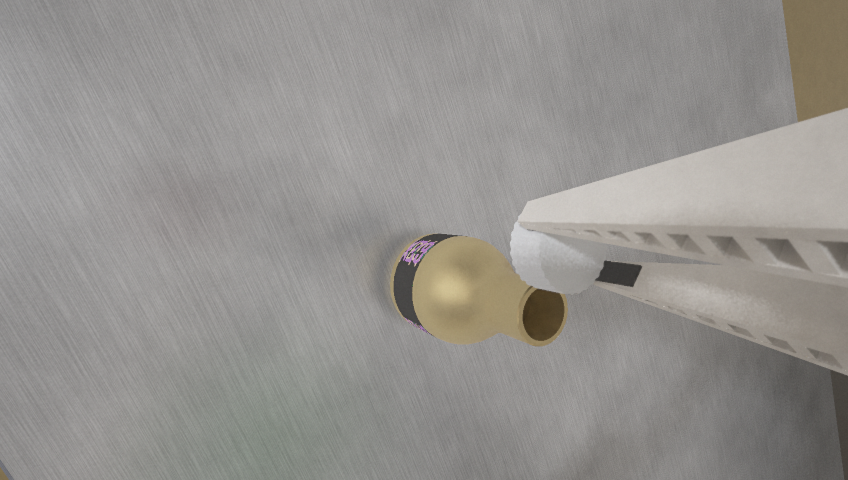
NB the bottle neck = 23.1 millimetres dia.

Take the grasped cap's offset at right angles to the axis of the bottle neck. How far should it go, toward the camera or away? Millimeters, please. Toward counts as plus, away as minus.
-8 mm

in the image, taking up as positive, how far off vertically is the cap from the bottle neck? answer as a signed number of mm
+23 mm

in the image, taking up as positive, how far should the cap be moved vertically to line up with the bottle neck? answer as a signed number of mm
-23 mm
